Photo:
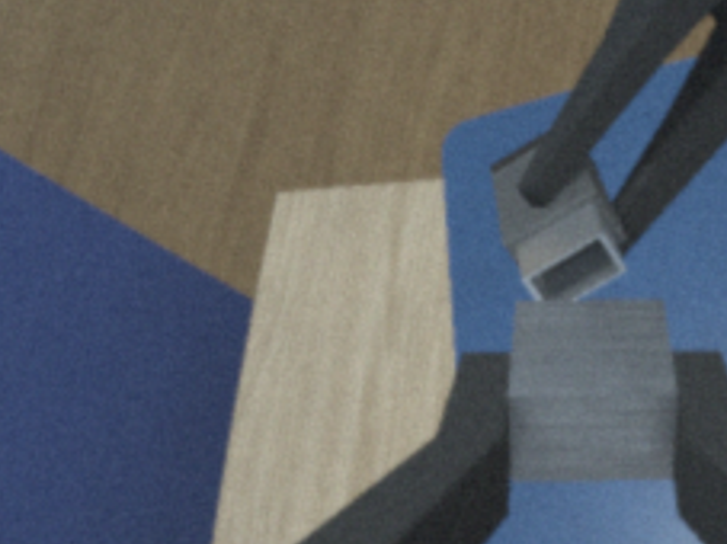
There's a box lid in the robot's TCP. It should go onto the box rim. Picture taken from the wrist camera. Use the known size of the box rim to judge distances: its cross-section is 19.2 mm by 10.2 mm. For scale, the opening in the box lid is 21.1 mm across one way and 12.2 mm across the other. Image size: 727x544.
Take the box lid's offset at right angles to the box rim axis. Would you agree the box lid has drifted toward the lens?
Yes
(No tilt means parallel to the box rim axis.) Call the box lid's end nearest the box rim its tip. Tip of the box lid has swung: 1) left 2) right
2
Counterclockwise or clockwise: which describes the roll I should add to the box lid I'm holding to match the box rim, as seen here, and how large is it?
Counterclockwise, 30.2°.
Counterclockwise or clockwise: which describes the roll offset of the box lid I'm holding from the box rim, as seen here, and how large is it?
Clockwise, 30.2°.
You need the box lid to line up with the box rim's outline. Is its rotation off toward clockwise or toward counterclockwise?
It's off toward clockwise.
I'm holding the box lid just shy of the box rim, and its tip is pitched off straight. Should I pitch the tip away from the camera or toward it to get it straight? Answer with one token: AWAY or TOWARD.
AWAY
